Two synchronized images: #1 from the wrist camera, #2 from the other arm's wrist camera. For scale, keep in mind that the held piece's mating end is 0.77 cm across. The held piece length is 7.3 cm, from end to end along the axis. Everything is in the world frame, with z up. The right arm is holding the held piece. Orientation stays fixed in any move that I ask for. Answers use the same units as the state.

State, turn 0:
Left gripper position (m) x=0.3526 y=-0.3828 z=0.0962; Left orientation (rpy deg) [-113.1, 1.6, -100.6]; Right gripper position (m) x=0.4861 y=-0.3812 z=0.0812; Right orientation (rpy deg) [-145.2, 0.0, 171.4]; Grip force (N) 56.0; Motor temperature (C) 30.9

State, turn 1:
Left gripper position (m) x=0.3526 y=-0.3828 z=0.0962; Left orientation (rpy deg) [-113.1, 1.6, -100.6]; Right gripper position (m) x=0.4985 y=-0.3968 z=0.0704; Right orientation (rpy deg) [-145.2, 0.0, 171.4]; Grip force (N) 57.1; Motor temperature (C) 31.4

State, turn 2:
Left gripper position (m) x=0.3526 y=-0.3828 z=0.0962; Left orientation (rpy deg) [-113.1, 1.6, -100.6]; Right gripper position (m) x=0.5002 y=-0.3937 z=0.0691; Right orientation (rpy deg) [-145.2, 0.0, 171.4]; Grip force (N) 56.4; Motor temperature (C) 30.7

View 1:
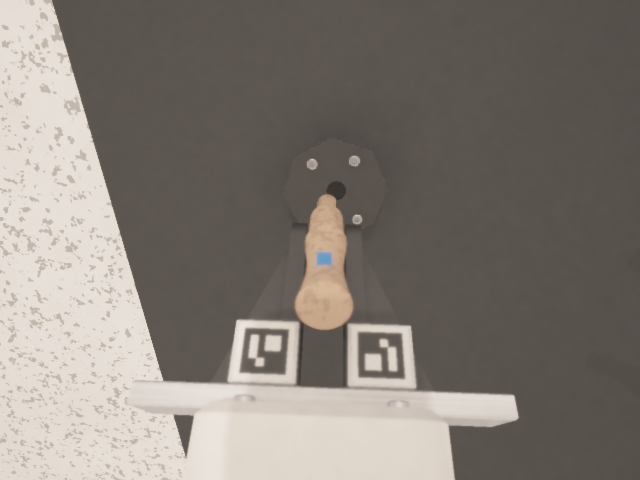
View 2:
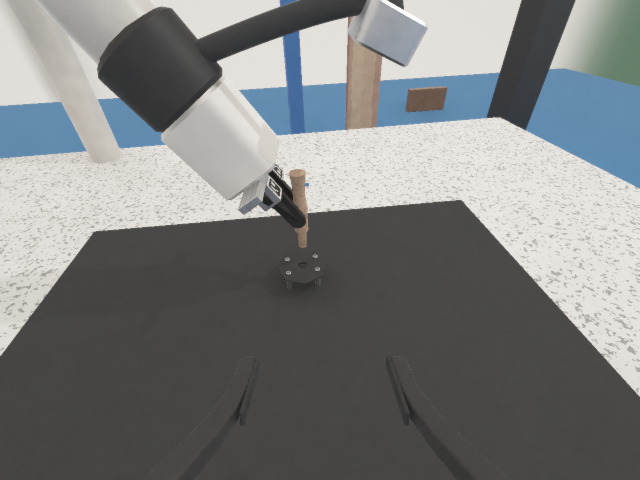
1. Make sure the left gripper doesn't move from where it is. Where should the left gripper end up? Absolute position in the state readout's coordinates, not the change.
x=0.3526 y=-0.3828 z=0.0962
